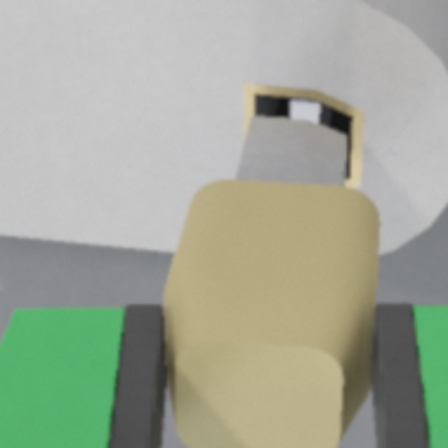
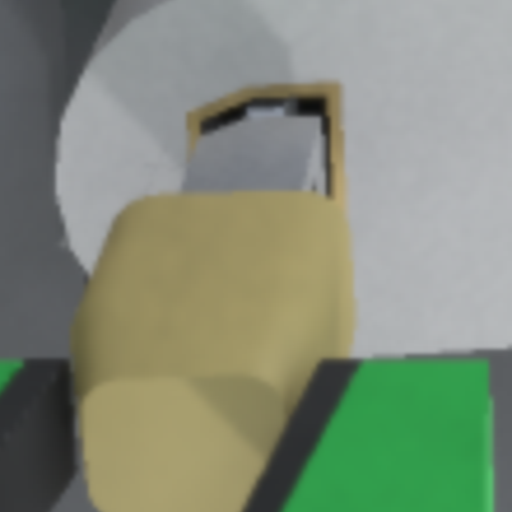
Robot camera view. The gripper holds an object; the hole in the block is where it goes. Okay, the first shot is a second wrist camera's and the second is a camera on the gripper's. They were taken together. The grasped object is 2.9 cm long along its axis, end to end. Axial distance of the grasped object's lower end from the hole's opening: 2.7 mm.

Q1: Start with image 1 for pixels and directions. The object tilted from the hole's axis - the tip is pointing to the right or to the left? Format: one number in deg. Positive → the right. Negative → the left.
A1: -2
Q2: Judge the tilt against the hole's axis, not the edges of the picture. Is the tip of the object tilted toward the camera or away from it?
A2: away
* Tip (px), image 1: (298, 164)
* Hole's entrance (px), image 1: (302, 143)
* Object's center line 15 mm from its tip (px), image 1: (280, 271)
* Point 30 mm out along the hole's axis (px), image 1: (231, 415)
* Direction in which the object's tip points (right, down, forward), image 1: [0.06, -0.41, 0.91]
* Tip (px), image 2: (264, 175)
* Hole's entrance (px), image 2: (267, 162)
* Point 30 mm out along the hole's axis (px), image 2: (225, 380)
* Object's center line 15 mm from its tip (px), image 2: (228, 302)
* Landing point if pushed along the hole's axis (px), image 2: (267, 159)
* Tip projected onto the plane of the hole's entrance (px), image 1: (303, 145)
